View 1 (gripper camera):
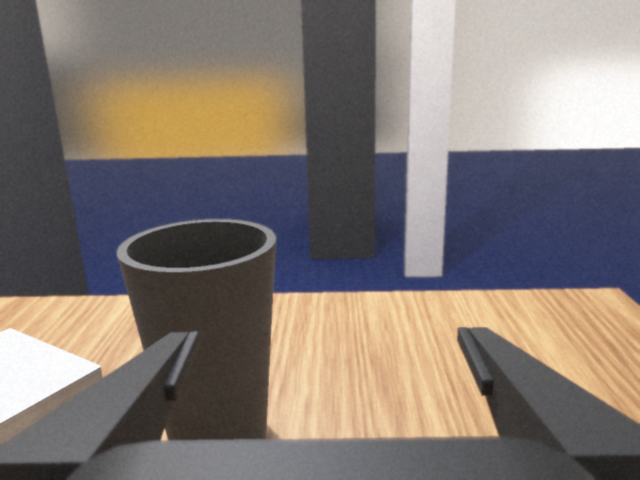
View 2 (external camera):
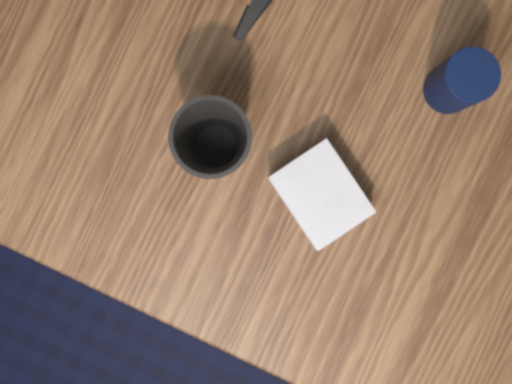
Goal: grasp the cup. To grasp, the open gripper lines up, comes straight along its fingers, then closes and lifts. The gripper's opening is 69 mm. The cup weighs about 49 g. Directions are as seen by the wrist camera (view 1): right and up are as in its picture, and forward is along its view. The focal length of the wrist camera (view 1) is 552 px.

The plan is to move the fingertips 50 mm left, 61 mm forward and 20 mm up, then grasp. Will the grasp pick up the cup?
Yes.

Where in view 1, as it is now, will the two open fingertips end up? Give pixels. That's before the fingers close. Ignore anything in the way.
[104, 257] and [285, 253]
